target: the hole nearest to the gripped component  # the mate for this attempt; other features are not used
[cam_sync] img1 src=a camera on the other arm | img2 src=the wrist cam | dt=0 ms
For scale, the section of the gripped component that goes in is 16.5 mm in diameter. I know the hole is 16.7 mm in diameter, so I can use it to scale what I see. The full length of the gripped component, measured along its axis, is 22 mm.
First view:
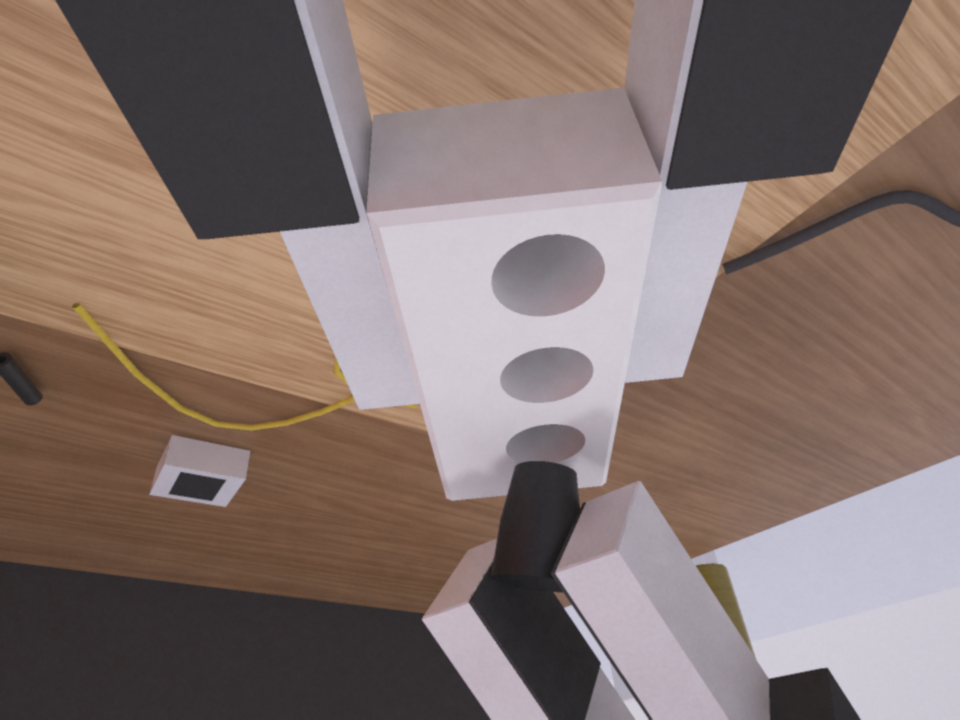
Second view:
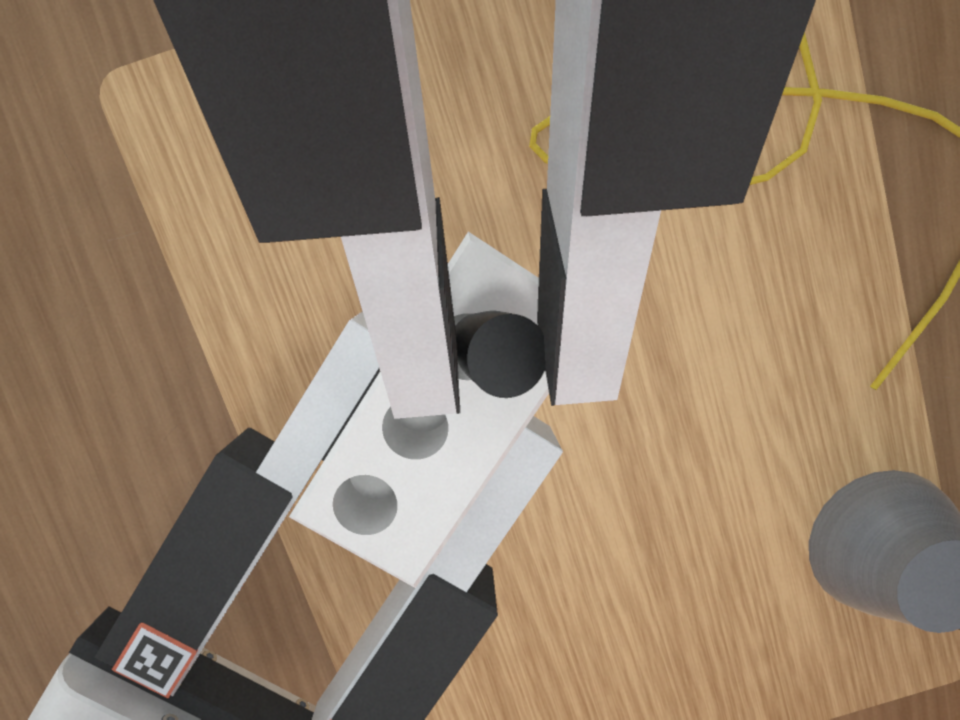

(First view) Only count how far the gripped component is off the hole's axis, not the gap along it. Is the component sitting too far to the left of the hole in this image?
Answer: Yes

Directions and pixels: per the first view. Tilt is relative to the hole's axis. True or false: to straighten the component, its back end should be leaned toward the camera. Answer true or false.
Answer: true

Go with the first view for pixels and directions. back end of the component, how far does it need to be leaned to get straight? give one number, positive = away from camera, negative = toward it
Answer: -8°

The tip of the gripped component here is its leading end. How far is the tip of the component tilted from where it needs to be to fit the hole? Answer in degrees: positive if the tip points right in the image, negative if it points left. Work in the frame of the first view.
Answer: +13°

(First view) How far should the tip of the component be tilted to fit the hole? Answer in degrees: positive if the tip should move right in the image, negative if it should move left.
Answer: -13°

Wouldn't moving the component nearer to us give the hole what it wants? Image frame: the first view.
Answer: Yes
